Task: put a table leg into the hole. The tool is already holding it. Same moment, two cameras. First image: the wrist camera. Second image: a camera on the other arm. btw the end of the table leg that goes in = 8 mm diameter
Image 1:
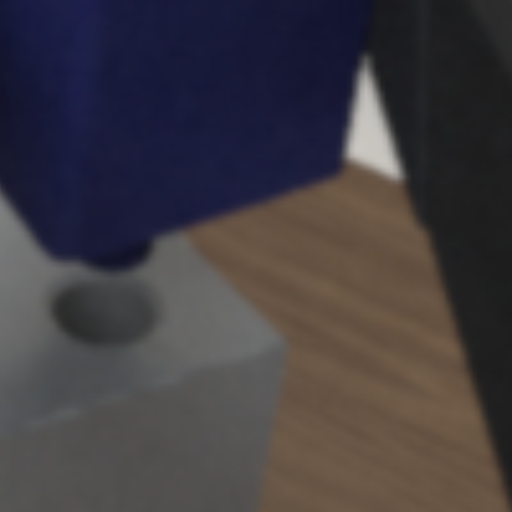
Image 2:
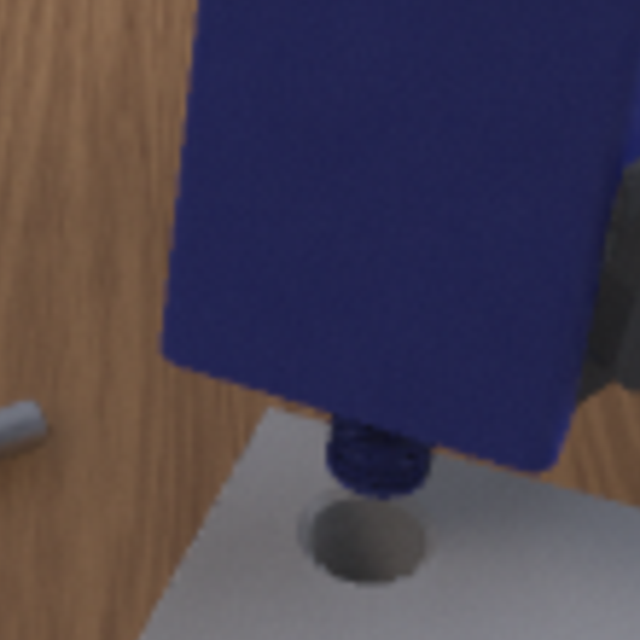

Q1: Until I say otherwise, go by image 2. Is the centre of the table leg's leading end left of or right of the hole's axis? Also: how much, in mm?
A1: Right, 0.2 mm

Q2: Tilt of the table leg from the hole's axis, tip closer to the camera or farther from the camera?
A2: Closer

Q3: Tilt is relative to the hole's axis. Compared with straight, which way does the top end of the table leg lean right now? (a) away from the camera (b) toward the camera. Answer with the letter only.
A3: a

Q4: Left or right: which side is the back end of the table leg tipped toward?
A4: Right

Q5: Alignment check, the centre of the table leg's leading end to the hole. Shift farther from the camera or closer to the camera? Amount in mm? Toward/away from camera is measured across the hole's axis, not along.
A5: Farther, 0.1 mm

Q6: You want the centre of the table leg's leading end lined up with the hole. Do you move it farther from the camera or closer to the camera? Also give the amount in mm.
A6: Farther, 0.1 mm
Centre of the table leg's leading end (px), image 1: (108, 243)
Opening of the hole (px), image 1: (104, 306)
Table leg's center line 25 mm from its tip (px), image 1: (137, 13)
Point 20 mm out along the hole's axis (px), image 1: (123, 122)
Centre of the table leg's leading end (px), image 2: (376, 466)
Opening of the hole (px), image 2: (367, 532)
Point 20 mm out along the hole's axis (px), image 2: (387, 333)
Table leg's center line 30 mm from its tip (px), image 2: (442, 110)
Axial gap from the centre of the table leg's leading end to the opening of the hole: 7.2 mm
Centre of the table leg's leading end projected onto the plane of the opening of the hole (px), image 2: (370, 533)
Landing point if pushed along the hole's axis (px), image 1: (102, 306)
